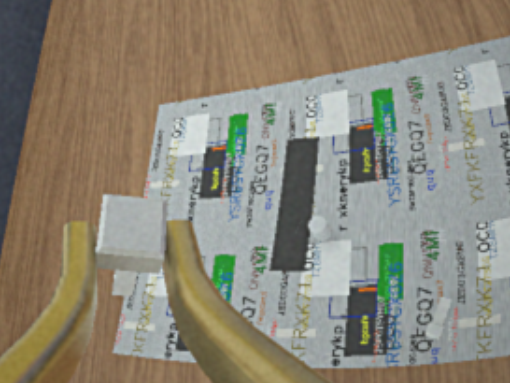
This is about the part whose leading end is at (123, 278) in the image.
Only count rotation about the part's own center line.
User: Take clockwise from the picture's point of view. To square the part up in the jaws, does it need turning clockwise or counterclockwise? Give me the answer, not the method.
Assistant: Counterclockwise
